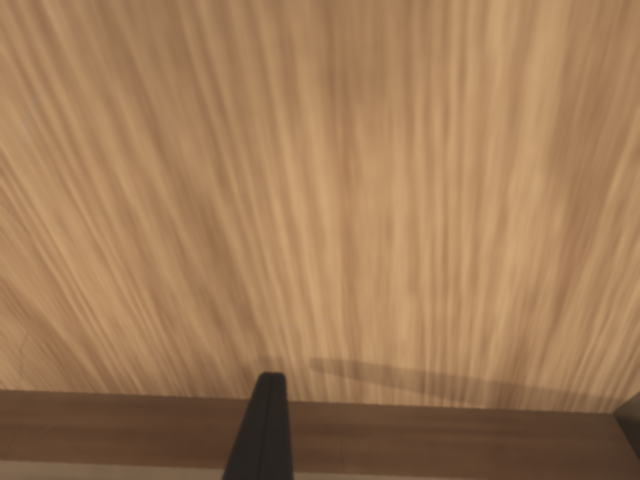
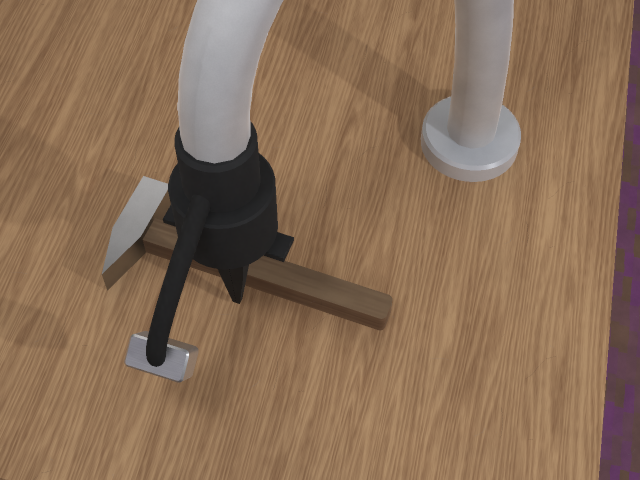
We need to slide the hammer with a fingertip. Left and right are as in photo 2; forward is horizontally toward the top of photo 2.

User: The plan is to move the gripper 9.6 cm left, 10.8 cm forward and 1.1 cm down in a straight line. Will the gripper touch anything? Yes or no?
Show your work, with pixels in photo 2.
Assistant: Path of the gripper's tip: (237, 301) to (136, 201)
Height above the table: 0.6 cm to -0.4 cm
After 3.6 cm, a finger hits the hammer at (204, 260).
Answer: Yes
